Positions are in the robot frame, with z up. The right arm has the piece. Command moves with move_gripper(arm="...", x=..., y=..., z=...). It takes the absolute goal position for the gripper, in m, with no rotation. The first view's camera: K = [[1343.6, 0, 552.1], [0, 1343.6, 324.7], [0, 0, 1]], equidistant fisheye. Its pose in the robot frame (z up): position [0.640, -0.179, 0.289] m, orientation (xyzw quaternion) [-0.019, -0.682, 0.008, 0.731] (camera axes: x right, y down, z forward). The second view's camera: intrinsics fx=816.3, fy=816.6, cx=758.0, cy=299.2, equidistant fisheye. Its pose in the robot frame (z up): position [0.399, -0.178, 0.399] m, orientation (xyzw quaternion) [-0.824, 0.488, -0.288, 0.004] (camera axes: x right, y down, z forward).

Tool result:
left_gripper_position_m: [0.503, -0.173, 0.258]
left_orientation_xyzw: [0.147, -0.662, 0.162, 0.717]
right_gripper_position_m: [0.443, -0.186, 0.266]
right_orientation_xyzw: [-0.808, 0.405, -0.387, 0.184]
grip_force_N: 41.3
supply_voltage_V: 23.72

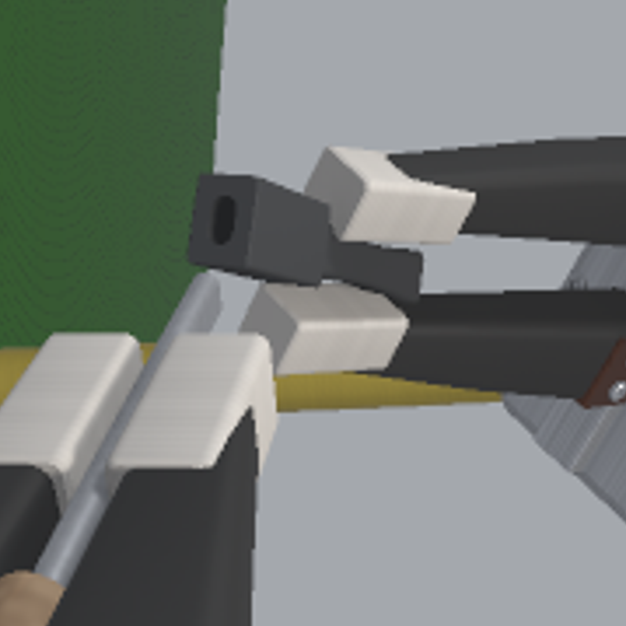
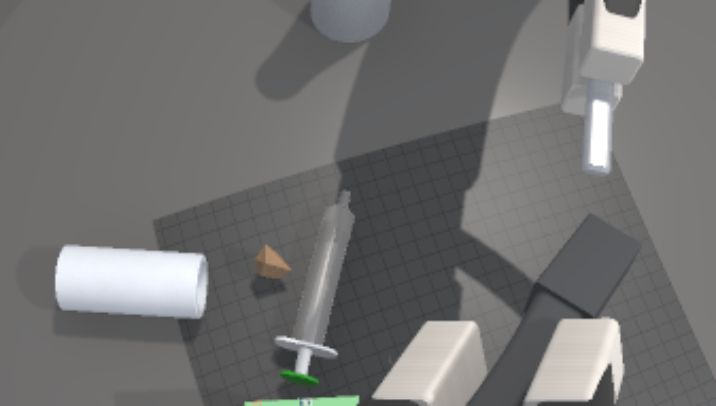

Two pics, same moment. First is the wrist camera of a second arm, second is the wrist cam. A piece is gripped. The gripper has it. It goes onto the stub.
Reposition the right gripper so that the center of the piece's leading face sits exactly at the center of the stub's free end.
move_gripper(arm="right", x=0.455, y=-0.177, z=0.266)
